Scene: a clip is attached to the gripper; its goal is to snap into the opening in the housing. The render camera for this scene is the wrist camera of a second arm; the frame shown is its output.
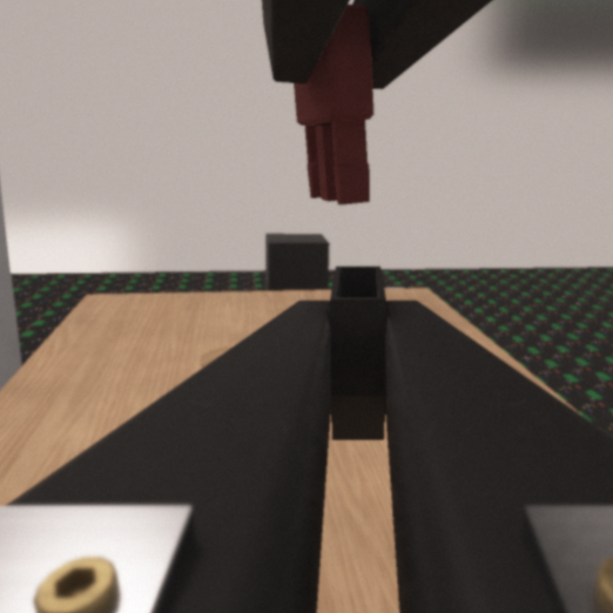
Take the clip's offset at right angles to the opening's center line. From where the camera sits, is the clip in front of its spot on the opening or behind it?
behind

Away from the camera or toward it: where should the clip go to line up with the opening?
Toward it

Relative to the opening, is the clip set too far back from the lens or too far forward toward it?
Too far back from the lens, 21.7 mm.

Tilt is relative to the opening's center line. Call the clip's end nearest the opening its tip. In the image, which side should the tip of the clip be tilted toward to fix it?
Left

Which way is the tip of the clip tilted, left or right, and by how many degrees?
Right, 3 degrees

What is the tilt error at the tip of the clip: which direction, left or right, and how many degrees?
Right, 3°

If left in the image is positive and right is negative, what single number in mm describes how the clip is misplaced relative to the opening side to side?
+4.4 mm

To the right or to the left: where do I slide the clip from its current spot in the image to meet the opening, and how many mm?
To the right, 4.4 mm

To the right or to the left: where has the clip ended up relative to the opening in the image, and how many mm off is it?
To the left, 4.4 mm
